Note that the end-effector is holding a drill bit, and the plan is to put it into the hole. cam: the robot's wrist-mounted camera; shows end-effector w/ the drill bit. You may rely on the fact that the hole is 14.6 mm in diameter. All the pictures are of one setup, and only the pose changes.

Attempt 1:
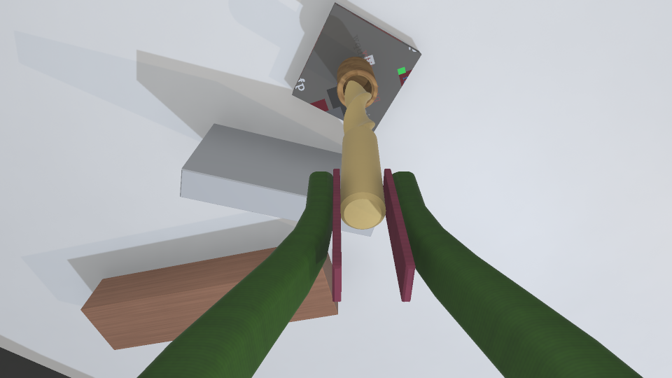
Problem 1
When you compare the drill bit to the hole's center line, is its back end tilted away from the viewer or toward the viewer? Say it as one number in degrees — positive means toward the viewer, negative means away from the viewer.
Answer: -2
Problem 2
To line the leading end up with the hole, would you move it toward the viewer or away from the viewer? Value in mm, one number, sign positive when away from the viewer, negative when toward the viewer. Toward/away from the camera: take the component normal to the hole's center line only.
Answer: 2
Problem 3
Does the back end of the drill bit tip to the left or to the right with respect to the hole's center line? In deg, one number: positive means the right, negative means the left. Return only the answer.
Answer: -2
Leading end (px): [357, 90]
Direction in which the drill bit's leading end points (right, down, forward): [0.03, -0.55, 0.83]

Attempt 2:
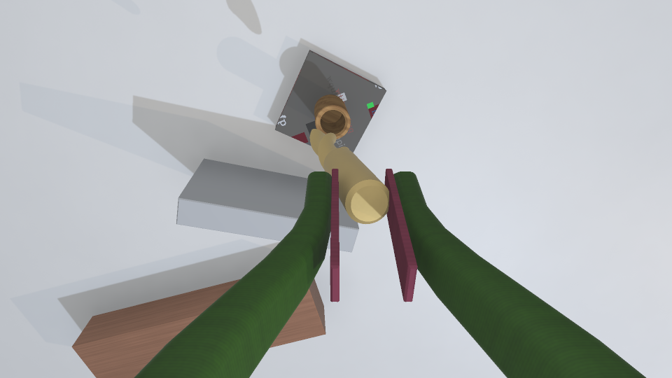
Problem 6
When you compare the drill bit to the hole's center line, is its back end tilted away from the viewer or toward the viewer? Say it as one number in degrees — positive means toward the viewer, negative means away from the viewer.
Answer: 7
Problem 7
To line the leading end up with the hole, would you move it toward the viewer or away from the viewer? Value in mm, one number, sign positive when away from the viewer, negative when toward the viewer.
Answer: 1
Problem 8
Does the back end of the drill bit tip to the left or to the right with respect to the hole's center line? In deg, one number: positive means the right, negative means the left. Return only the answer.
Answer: 7
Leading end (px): [320, 138]
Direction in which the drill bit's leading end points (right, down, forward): [-0.17, -0.30, 0.94]

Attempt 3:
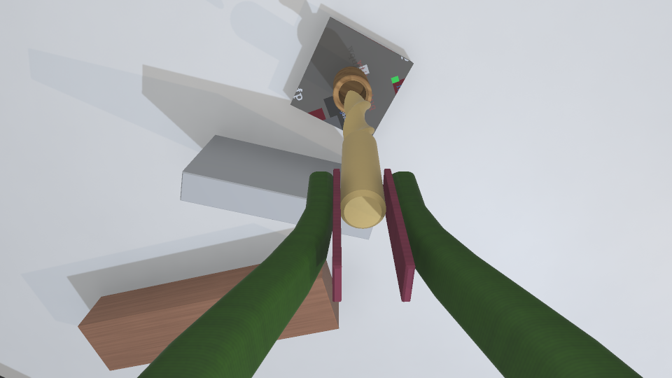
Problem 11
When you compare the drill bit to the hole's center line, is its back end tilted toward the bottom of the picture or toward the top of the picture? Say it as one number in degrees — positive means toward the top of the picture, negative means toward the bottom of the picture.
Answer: -4
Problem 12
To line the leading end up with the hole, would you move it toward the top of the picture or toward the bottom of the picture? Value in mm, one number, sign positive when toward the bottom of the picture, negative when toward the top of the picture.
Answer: 0
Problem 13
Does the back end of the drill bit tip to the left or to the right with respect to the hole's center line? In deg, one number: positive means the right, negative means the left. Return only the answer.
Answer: -2
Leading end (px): [357, 100]
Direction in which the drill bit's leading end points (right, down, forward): [0.03, -0.50, 0.86]

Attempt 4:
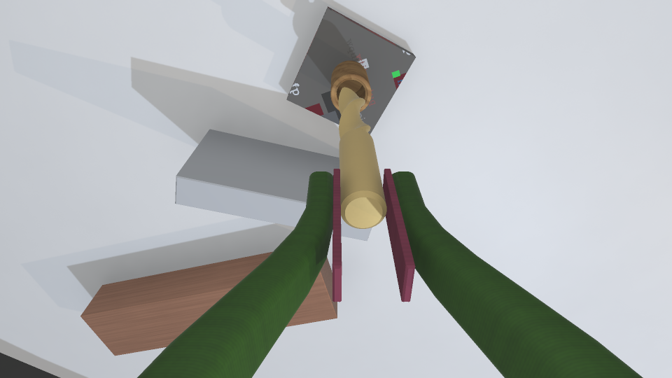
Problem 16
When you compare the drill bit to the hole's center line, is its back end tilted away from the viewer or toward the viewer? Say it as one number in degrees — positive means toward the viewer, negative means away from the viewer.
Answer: 0
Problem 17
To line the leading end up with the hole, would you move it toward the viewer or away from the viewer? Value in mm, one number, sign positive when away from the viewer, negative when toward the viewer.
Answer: 0
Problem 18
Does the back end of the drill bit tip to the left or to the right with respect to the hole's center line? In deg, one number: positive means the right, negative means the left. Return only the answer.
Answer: 0
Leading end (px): [351, 97]
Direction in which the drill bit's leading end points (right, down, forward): [0.00, -0.52, 0.85]

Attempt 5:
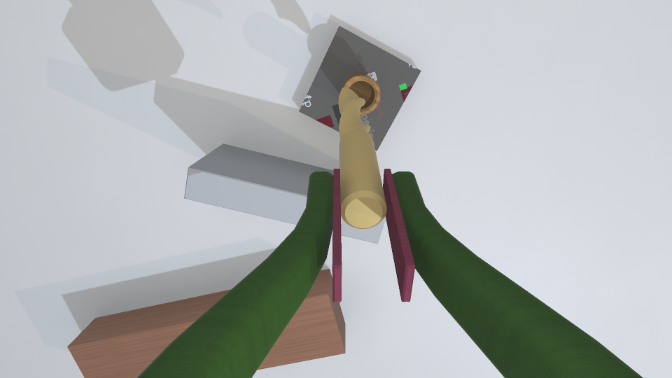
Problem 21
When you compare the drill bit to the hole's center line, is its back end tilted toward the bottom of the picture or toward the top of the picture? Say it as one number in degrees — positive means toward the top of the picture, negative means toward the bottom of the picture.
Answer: -13
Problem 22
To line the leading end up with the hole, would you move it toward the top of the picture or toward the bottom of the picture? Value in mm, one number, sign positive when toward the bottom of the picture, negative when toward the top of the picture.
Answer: 0
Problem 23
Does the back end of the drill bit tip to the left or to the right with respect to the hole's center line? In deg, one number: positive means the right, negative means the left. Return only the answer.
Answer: 1
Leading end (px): [351, 97]
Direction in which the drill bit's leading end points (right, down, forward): [0.00, -0.52, 0.85]

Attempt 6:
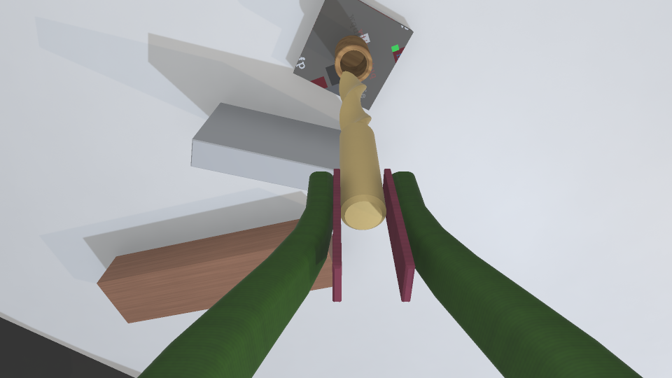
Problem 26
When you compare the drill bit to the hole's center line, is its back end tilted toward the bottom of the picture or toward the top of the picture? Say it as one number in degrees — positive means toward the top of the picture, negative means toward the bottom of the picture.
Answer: -5
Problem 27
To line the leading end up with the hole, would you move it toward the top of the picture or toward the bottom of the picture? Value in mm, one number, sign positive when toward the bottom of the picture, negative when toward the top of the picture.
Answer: -1
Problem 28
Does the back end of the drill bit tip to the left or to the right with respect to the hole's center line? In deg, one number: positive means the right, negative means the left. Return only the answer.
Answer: 0
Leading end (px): [352, 81]
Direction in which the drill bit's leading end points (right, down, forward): [0.00, -0.60, 0.80]

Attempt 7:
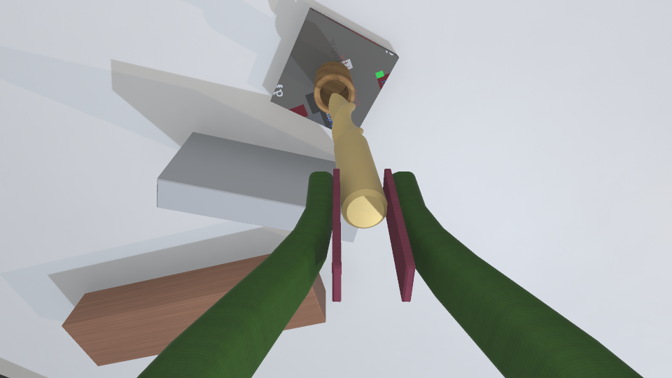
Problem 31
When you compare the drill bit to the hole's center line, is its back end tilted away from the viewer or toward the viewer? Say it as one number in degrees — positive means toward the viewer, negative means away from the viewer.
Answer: 1
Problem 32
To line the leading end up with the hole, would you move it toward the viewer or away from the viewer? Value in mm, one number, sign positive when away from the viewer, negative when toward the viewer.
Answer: -3
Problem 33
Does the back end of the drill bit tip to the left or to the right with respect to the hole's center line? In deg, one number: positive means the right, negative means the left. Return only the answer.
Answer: 2
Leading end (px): [340, 102]
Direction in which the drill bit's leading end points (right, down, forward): [-0.06, -0.49, 0.87]

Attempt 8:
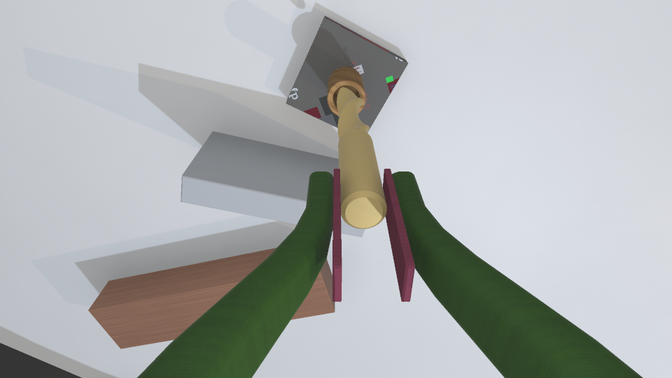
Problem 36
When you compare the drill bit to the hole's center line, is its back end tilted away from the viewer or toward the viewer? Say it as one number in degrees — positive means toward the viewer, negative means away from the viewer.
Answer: 0
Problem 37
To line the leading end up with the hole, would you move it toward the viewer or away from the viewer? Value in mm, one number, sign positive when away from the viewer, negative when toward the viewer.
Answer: 6
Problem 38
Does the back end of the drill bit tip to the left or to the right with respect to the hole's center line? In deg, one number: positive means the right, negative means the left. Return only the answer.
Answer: 1
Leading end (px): [349, 97]
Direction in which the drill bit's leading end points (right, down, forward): [-0.01, -0.52, 0.85]
